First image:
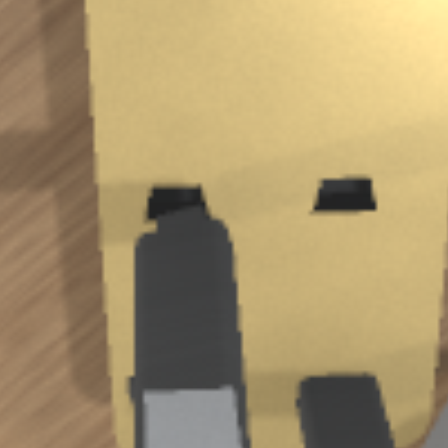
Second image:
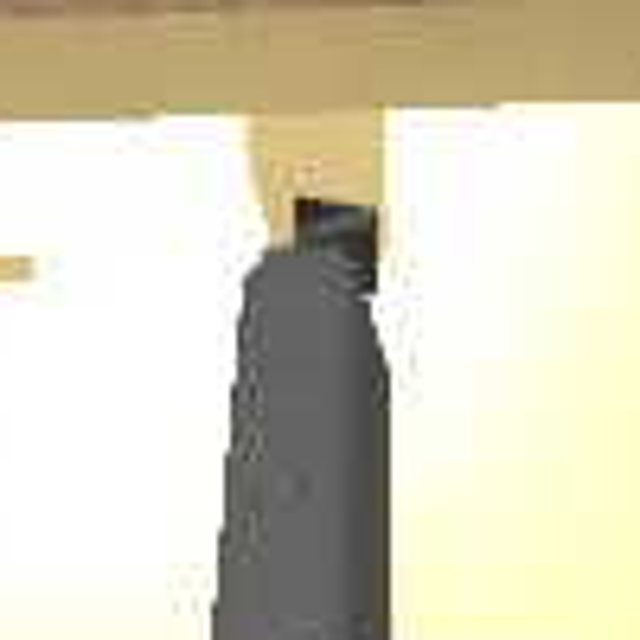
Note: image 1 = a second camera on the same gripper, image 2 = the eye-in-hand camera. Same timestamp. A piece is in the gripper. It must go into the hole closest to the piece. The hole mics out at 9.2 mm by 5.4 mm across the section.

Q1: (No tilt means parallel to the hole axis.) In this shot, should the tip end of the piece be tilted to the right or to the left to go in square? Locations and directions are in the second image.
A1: It should be tilted to the left.

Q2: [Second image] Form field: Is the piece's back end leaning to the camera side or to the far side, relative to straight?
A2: The back end leans 2.0° to the camera side.

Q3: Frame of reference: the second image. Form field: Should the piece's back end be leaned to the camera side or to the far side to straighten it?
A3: The back end should be leaned 2.0° to the far side.

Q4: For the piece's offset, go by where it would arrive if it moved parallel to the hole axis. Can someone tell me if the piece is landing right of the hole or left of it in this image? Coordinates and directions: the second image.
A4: It's landing left of it.

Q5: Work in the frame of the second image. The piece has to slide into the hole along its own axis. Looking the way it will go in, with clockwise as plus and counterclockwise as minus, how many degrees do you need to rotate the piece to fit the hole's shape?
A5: +15.0°

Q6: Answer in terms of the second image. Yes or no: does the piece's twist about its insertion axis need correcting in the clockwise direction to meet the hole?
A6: Yes
